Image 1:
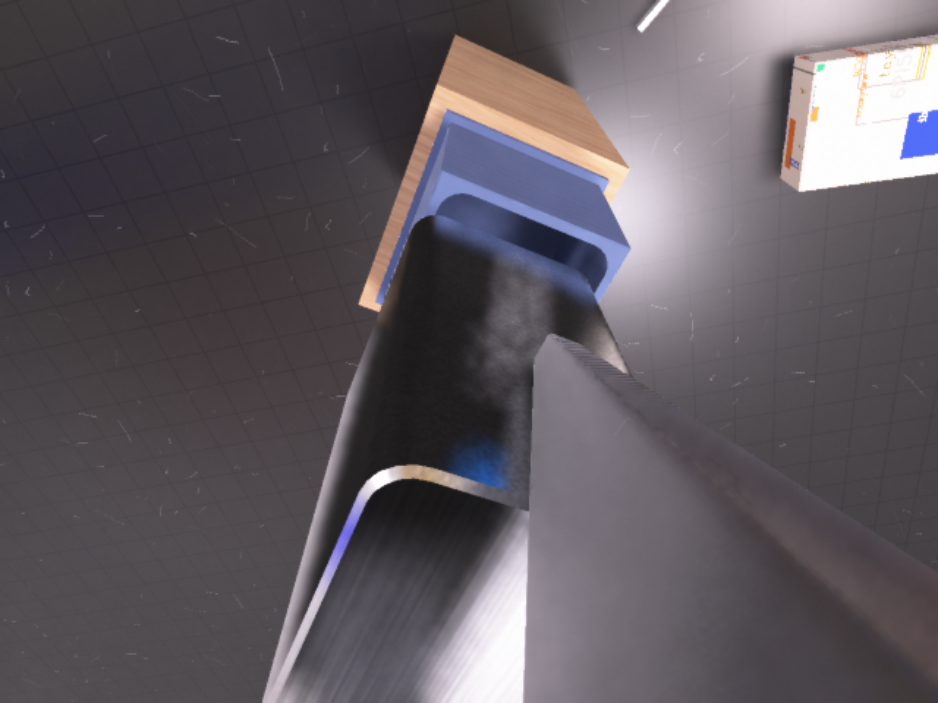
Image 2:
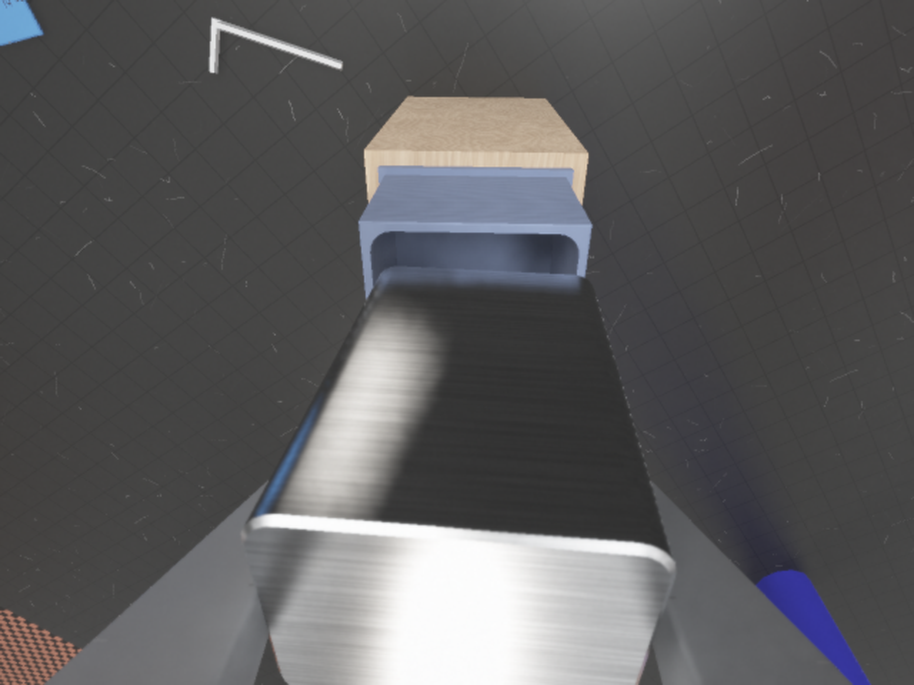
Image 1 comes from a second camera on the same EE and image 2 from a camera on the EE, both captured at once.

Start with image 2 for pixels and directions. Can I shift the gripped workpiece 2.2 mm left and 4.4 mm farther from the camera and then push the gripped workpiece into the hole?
No. That move goes the wrong way. Tilt the gripped workpiece's tail end 4 degrees right, pivoting on its leading end. Shift the gripped workpiece 2.2 mm left and 4.4 mm closer to the camera. Then push it straight in.
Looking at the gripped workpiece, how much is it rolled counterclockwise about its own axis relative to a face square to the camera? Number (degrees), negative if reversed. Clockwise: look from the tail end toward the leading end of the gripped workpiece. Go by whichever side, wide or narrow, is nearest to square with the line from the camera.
3
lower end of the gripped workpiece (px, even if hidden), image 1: (462, 347)
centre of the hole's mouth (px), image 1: (485, 320)
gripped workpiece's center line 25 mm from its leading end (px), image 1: (463, 416)
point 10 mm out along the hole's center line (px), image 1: (485, 344)
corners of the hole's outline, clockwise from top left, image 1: (446, 184), (617, 254), (516, 428), (370, 378)
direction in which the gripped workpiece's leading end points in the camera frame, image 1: [-0.02, -0.49, 0.87]
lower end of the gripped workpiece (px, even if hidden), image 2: (482, 340)
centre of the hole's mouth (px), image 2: (473, 304)
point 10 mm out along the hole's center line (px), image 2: (473, 324)
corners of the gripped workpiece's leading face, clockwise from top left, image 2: (380, 267), (593, 277), (573, 406), (388, 394)
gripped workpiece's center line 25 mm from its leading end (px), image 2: (476, 403)
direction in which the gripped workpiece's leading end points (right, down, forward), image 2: [0.08, -0.52, 0.85]
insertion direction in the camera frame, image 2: [0.02, -0.53, 0.85]
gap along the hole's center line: 10.4 mm
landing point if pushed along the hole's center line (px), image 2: (482, 319)
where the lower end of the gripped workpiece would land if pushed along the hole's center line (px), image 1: (463, 322)
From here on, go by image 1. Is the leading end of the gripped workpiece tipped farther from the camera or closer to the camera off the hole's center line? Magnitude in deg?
3 degrees farther
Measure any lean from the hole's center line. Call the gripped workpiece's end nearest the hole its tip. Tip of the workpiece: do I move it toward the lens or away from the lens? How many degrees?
Toward the lens, 3°
